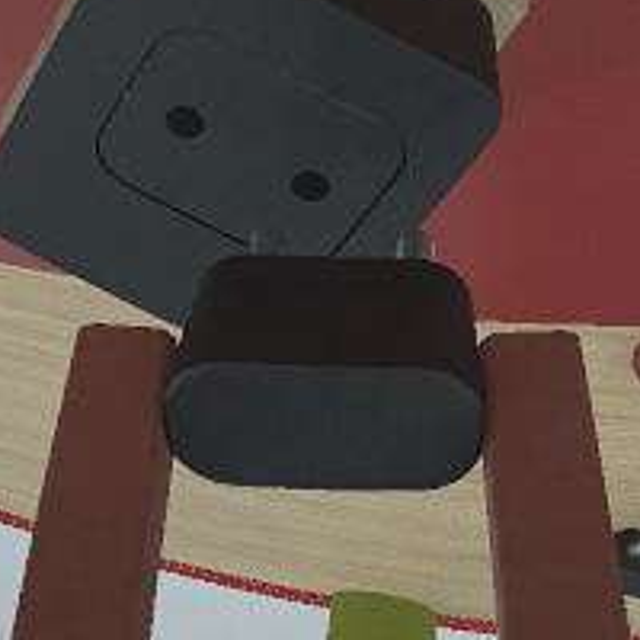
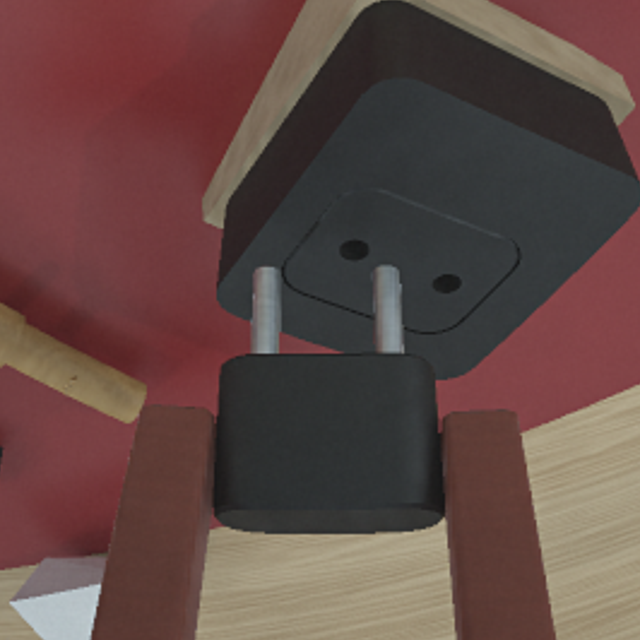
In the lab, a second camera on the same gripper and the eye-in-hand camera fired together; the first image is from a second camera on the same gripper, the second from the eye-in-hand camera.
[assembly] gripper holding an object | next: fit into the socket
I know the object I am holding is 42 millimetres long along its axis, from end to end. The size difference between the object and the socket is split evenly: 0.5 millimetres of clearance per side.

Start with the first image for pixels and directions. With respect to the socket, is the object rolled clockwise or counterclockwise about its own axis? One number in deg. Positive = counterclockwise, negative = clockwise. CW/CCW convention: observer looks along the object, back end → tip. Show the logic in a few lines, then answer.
Across its tip, its midline runs from (253, 237) to (431, 241)
Matched to the socket, that would run from (264, 197) to (418, 280)
So it's rolled about 31° counterclockwise
So: 31

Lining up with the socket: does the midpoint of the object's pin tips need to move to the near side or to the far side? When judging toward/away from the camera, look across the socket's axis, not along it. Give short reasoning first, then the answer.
The first image: tip at (342, 240), socket at (248, 155)
The second image: tip at (326, 270), socket at (401, 267)
Let g be the gap along the axis, d the offset away from the first image's camera, and s the offset to the right in the first image
s ≈ 13.9 mm
In the first image it looks 8.4 mm out along the axis: 0.62 g + 0.79 d - 0.05 s = 8.4
In the second image it looks -0.6 mm out along the axis: 0.74 g - 0.65 d - 0.16 s = -0.6
Solving: g = 7.3 mm, d = 5.8 mm
So: near side

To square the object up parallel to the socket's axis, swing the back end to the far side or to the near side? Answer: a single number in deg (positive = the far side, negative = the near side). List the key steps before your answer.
If it were straight, the object would be seen about 41° from end-on
It's seen about 29° from end-on
Its back end leans 41 - 29 = 12° to the near side, so its tip points to the far side
So: 12
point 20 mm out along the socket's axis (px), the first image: (226, 253)
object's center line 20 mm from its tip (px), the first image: (333, 320)
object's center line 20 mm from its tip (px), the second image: (327, 382)
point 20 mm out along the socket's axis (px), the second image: (410, 358)
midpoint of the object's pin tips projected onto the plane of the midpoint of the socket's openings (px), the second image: (326, 238)
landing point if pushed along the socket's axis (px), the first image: (345, 205)
